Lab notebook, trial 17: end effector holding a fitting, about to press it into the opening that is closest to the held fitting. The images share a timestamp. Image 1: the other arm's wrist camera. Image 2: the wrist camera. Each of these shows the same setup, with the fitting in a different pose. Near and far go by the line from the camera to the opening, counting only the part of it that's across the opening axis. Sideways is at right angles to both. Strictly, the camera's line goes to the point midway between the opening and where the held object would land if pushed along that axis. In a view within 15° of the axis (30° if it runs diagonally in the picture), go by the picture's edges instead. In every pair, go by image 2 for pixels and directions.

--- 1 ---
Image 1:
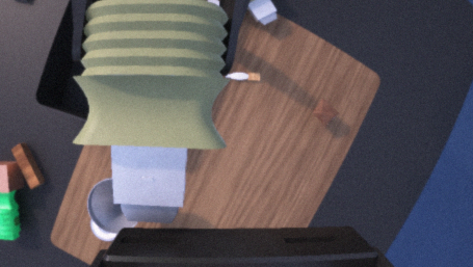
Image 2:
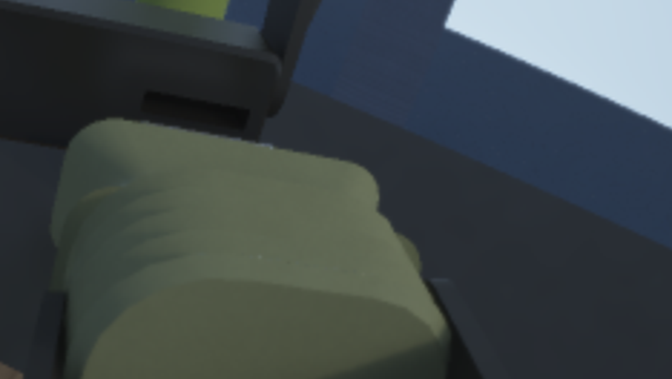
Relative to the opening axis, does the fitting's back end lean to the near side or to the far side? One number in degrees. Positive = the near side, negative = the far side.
2
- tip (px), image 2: (196, 138)
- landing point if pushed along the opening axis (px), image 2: (190, 124)
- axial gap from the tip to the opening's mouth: 6.9 mm

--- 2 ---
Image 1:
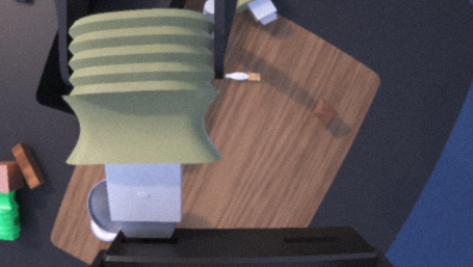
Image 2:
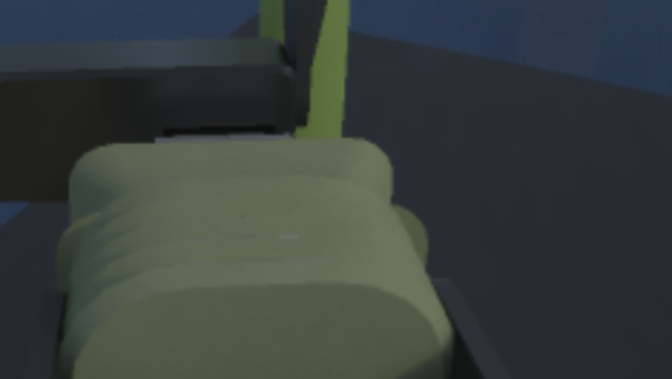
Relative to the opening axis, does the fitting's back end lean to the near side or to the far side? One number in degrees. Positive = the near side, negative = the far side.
0
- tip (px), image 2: (219, 141)
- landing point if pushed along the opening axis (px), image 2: (219, 137)
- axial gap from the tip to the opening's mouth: 1.9 mm

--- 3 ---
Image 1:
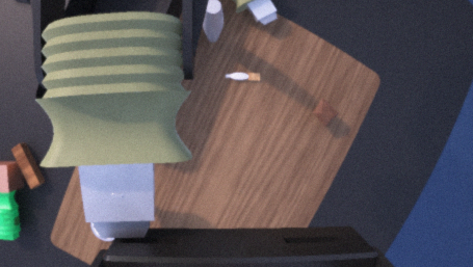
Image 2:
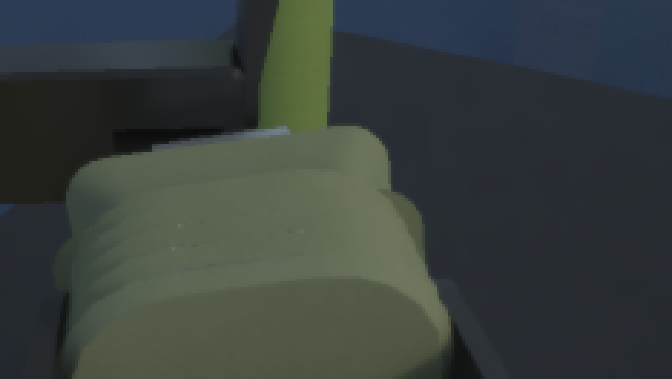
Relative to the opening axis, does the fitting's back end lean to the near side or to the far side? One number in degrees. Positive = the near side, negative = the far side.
0
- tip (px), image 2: (220, 141)
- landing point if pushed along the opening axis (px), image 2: (219, 138)
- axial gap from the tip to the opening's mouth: 1.7 mm

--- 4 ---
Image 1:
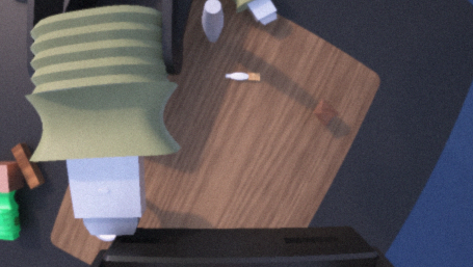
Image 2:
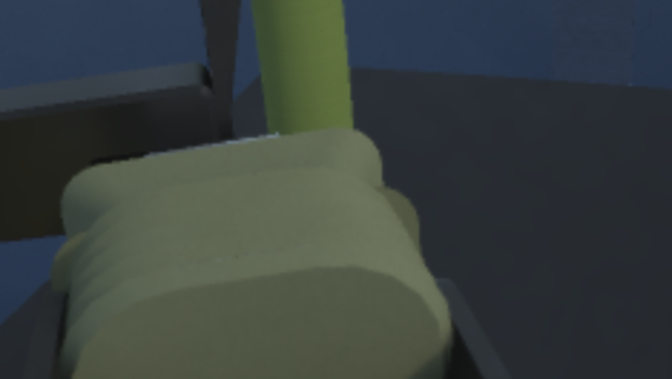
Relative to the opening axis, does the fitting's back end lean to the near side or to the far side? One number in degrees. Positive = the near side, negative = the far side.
-2
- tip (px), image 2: (212, 151)
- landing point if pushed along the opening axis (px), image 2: (211, 145)
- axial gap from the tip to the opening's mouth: 3.5 mm

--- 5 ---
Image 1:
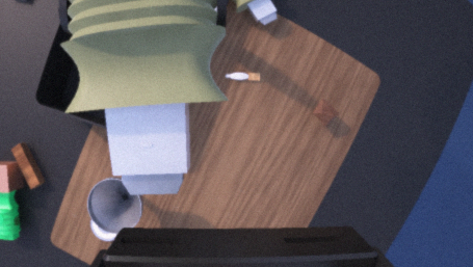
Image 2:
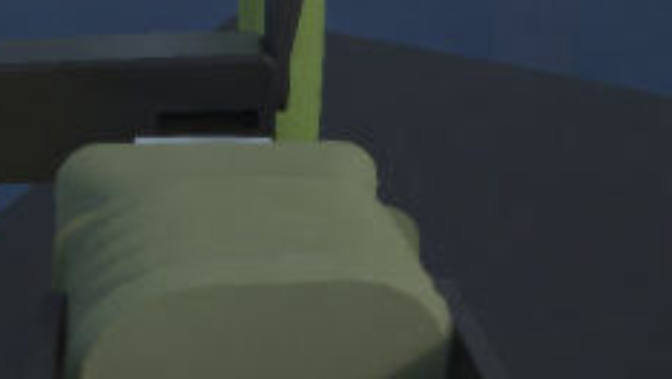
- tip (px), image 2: (197, 144)
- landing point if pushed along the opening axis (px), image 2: (190, 106)
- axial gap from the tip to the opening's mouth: 19.8 mm
